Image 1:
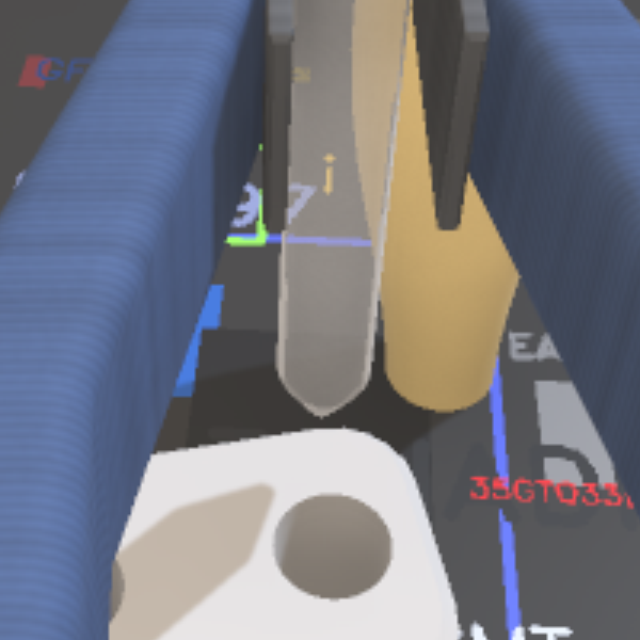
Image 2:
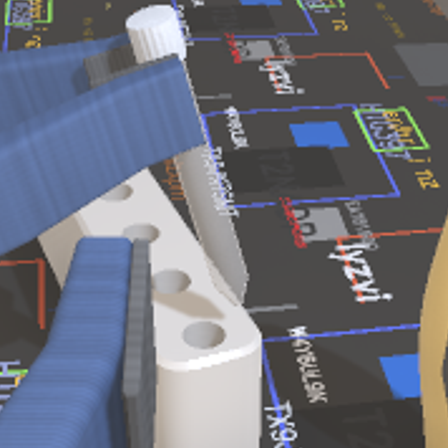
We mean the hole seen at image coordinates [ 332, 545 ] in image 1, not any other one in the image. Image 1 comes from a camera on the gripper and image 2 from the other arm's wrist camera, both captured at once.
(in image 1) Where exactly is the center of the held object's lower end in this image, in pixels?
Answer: [321, 405]

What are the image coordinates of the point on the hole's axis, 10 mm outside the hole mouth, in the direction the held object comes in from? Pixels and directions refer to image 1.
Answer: [334, 481]

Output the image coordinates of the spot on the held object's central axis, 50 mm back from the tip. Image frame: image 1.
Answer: [340, 135]

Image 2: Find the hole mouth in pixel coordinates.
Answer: [203, 334]

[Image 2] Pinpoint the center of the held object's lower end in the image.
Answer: [238, 303]

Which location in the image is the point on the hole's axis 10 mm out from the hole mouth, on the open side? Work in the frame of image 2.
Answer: [203, 308]

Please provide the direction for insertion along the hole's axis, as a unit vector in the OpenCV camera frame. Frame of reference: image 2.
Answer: [-0.02, 0.86, 0.52]

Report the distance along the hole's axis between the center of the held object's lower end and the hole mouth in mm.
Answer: 9.3 mm

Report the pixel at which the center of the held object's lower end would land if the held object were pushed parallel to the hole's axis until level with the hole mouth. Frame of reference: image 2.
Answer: [237, 328]

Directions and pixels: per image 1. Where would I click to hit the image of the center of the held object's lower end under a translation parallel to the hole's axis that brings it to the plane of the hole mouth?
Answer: [319, 464]

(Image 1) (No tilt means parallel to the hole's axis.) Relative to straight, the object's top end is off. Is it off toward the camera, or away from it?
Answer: toward

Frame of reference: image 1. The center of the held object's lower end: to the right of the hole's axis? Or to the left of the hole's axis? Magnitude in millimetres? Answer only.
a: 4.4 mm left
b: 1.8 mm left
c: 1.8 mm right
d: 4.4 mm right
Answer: b

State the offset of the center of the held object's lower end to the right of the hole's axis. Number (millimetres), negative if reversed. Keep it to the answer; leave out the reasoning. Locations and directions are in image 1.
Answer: -1.8

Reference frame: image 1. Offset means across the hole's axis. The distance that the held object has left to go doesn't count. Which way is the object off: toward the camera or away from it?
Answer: Away from the camera, 10.6 mm.

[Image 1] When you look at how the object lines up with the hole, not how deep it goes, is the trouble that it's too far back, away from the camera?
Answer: Yes

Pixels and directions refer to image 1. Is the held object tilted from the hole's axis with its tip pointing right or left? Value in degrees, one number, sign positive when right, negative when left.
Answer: -1
